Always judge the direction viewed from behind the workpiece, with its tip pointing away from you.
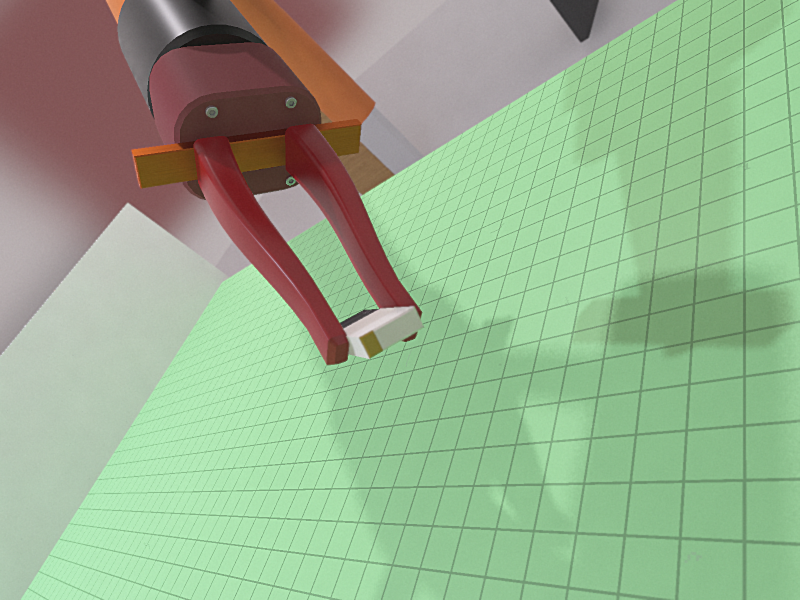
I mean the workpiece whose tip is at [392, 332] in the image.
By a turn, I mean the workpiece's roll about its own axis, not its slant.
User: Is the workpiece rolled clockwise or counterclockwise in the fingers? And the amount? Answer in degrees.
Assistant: 12.3 deg clockwise
